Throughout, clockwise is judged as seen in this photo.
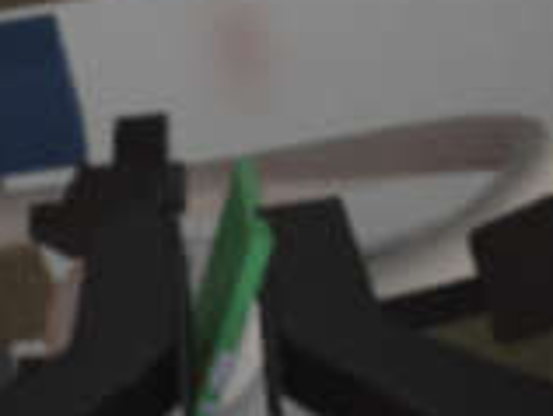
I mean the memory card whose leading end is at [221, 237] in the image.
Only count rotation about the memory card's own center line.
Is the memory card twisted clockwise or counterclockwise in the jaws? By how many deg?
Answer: clockwise, 18.1 degrees
